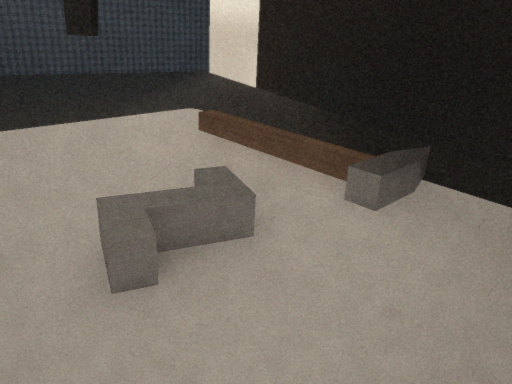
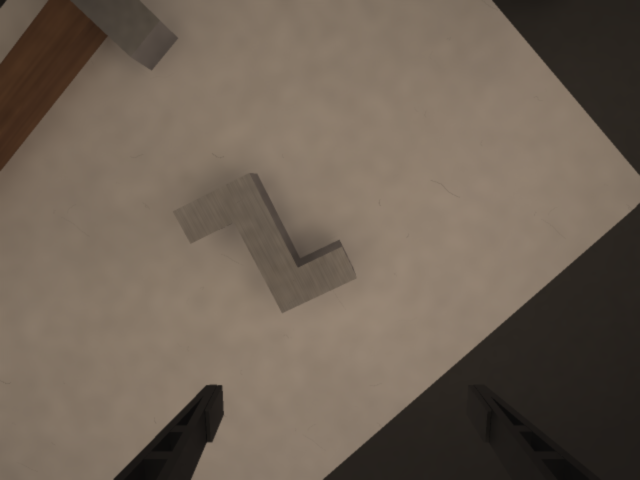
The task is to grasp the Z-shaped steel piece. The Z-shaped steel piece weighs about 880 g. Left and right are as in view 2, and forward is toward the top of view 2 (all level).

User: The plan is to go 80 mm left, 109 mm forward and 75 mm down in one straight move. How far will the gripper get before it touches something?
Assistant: All the way
